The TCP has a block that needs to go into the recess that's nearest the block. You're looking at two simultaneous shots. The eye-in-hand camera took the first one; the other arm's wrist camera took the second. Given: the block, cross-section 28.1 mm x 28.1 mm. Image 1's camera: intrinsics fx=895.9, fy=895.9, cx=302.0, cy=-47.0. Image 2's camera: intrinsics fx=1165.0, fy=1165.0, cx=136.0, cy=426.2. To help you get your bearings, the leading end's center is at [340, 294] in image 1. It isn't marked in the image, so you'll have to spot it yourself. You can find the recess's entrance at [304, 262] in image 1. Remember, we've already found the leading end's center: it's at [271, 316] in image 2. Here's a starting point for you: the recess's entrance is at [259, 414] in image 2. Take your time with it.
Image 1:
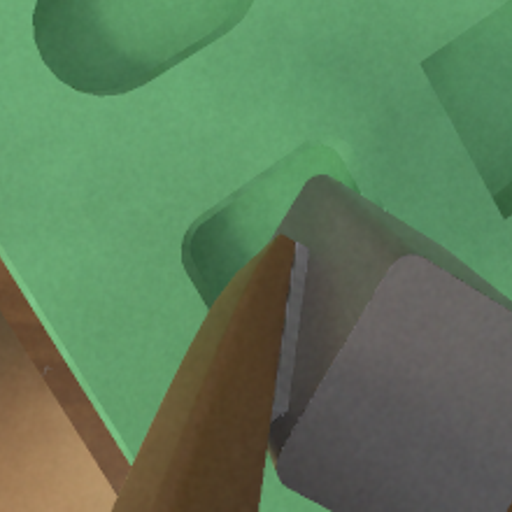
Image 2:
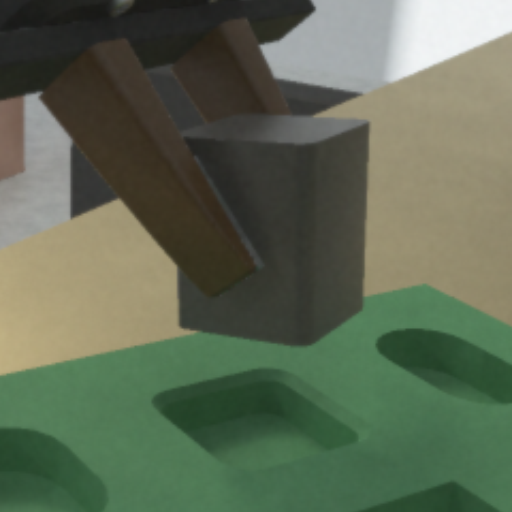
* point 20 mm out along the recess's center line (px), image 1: [351, 296]
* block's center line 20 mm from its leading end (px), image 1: [386, 352]
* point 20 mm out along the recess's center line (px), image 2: [268, 323]
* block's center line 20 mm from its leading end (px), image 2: [272, 214]
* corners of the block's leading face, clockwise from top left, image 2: [172, 327], [241, 289], [368, 306], [307, 348]
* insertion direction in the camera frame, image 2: [-0.04, 0.87, 0.48]
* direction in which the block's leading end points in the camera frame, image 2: [0.04, 0.92, 0.39]
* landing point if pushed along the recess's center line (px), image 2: [262, 410]
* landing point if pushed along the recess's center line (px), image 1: [292, 259]
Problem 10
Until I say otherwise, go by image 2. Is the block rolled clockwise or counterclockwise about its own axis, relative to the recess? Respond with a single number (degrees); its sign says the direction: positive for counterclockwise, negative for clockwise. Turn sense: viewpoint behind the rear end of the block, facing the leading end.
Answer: 27
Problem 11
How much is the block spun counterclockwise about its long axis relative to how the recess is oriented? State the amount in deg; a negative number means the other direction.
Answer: 27
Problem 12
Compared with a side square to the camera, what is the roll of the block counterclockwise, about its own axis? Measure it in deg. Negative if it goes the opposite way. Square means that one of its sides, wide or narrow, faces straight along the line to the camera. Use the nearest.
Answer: -26
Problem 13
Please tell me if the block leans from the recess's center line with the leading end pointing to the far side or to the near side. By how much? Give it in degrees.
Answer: 5° to the near side
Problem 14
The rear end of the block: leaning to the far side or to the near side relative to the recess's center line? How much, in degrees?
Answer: 5° to the far side
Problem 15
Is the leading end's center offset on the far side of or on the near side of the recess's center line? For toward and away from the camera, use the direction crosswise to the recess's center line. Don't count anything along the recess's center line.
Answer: far side
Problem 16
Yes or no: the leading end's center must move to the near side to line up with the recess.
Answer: yes
